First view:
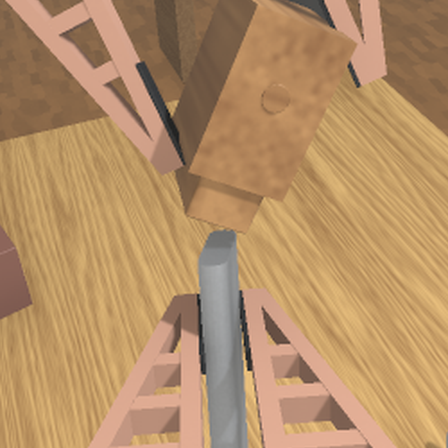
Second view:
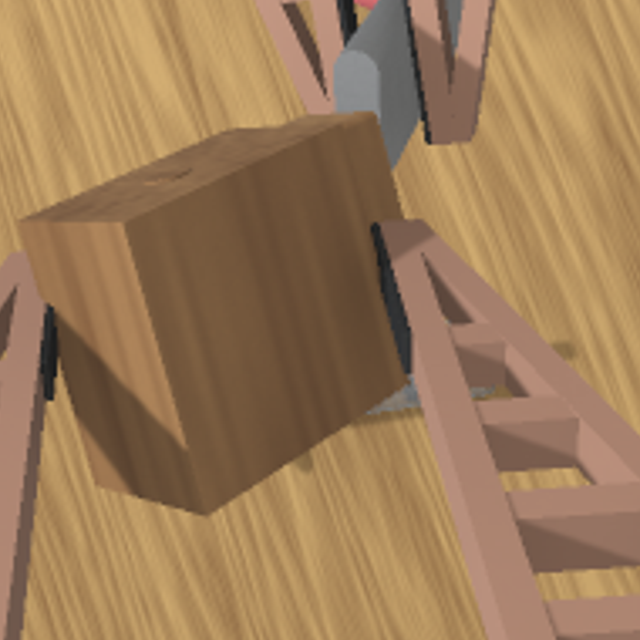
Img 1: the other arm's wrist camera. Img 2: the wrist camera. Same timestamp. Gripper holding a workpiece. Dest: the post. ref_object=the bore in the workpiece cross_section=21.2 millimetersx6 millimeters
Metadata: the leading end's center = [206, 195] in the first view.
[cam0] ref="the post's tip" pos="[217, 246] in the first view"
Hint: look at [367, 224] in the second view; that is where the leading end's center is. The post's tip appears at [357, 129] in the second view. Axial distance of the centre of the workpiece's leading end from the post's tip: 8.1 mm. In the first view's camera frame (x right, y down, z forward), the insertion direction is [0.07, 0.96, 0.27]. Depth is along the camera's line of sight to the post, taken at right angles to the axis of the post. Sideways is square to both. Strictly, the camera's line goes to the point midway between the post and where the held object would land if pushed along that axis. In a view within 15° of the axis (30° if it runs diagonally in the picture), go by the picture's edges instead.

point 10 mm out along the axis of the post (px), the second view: [336, 165]
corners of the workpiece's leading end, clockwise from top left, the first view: [170, 160], [224, 177], [247, 235], [184, 216]

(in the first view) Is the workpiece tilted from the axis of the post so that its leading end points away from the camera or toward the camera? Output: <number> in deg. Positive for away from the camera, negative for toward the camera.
6.3

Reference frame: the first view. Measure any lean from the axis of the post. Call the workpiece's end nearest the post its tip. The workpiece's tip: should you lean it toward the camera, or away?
toward
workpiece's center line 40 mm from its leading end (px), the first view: [286, 9]

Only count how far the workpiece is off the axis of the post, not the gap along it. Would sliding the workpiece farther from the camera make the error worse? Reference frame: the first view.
Yes

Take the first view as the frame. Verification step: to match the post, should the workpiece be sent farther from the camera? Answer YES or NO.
NO
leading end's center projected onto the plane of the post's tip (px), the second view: [383, 193]
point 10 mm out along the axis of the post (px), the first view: [214, 197]

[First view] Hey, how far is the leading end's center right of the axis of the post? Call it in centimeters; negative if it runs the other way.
-0.16

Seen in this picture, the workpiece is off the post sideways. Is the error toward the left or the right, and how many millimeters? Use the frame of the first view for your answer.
Toward the left, 1.6 mm
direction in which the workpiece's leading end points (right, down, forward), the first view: [-0.36, 0.86, 0.36]

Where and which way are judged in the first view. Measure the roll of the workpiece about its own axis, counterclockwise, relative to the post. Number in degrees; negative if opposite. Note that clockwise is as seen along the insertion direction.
17.7

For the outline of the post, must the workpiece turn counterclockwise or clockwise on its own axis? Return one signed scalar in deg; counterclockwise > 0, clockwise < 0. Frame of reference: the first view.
-17.7
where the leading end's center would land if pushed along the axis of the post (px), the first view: [208, 232]
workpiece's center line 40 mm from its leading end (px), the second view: [110, 361]

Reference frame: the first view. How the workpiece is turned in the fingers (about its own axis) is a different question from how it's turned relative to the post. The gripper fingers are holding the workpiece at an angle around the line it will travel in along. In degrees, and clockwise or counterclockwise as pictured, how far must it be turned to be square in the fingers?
15.8 degrees, clockwise

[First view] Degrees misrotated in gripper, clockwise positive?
-15.8°

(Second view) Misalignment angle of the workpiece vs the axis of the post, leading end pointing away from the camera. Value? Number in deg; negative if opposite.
-11.0

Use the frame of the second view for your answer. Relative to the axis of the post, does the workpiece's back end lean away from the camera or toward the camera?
away
